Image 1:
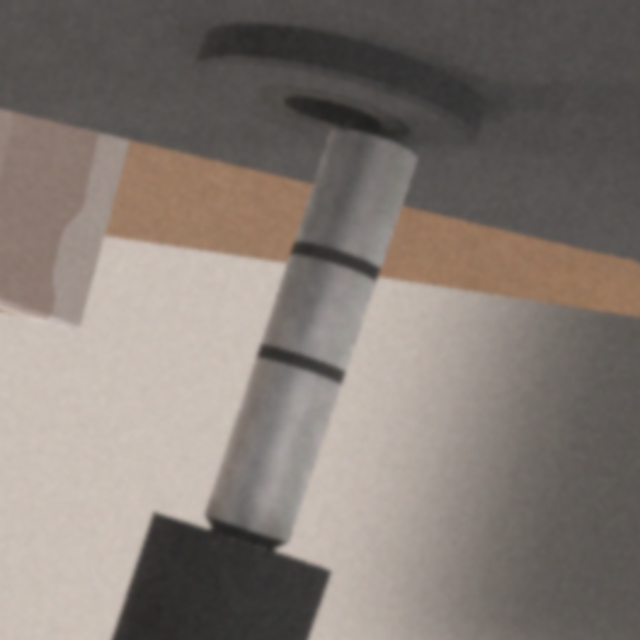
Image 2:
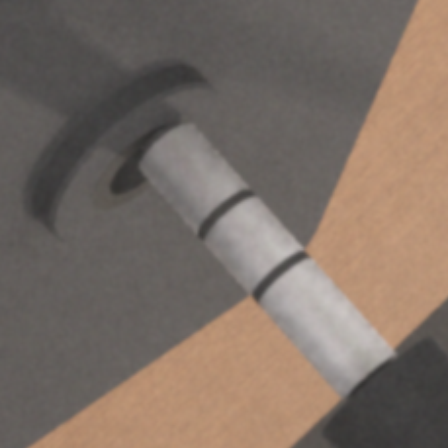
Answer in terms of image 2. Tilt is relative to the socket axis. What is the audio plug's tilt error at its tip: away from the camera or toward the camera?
The tip is off by 2.5° toward the camera.
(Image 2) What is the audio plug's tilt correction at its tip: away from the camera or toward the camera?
The tip needs 2.5° away from the camera.
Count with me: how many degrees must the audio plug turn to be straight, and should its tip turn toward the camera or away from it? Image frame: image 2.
2.5 degrees, away from the camera.
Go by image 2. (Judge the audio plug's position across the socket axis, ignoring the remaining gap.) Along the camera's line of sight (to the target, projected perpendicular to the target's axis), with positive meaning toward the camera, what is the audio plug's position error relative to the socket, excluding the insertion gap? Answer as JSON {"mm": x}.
{"mm": 2.0}
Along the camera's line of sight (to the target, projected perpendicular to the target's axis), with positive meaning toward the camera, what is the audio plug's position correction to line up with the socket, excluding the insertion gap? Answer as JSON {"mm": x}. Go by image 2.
{"mm": -2.0}
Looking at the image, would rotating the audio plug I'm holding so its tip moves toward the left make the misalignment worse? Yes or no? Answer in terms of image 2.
No
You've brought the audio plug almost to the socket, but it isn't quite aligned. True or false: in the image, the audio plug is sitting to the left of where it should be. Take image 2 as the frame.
False
